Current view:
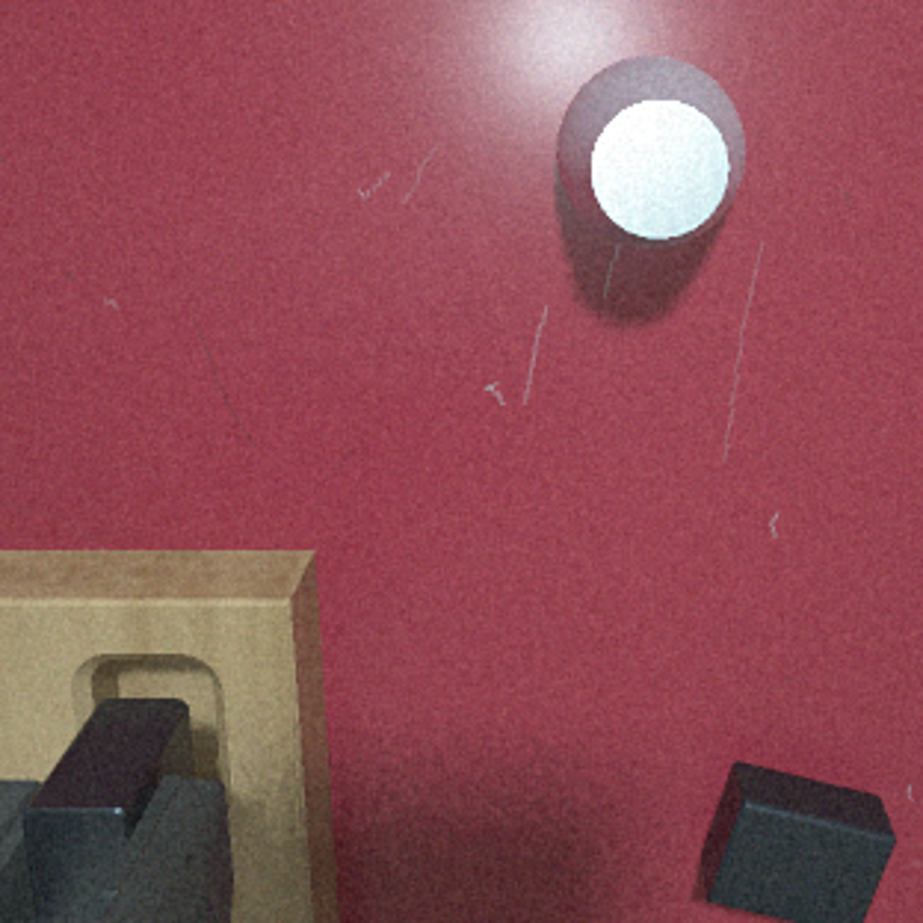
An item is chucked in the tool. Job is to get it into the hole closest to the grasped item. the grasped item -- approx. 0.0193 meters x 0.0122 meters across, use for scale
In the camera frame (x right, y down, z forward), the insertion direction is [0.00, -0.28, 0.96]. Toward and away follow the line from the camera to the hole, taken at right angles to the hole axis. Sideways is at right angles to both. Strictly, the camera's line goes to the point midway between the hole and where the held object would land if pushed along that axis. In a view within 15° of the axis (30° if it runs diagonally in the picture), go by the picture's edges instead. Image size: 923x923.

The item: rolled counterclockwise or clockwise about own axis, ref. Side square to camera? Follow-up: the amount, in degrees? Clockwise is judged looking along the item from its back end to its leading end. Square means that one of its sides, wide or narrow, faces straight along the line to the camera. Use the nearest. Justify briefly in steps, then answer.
Across its leading end, its midline runs from (108, 760) to (192, 760)
Square to the camera, that would run from (112, 741) to (188, 779)
So it's rolled about 31° counterclockwise
=> Counterclockwise, 31 degrees
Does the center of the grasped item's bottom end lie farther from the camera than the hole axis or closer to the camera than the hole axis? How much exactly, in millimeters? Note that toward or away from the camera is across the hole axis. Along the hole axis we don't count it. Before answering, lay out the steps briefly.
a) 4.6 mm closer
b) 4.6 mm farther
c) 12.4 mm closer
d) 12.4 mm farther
Leading end at (150, 760), hole at (152, 743)
Gap along the axis ≈ 9.7 mm
Pushed straight in, it lands at (172, 722)
Its miss has a component of 27.9 px closer to the camera
Scale that way ≈ 6.11 px/mm
Offset = 27.9 / 6.11 = 4.6 mm
=> a
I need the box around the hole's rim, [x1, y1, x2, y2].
[82, 666, 220, 817]
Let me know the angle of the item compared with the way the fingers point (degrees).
0 degrees
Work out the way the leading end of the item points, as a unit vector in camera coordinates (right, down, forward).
[0.00, -0.29, 0.96]
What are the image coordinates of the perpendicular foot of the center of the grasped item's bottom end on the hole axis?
(129, 782)
